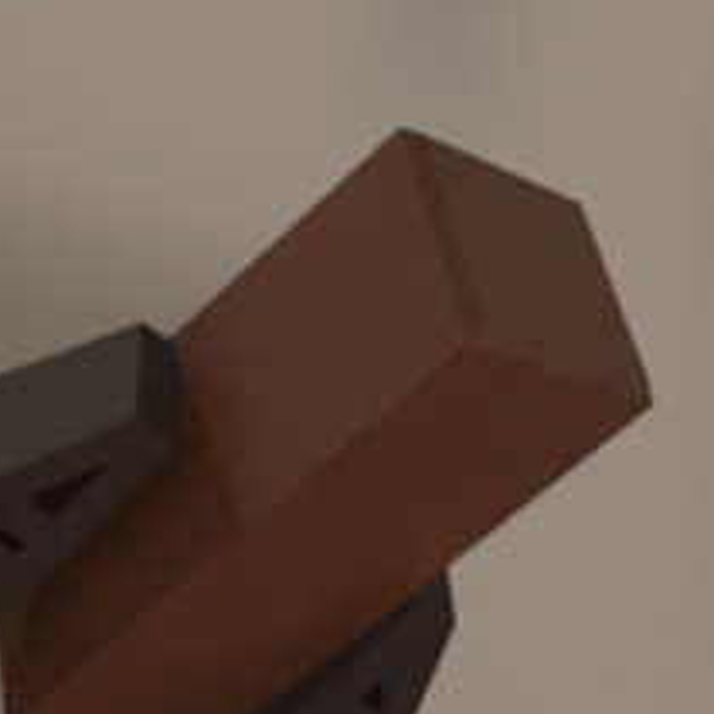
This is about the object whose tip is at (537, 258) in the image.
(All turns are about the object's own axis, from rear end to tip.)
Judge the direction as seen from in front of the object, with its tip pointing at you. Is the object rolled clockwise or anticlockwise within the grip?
anticlockwise
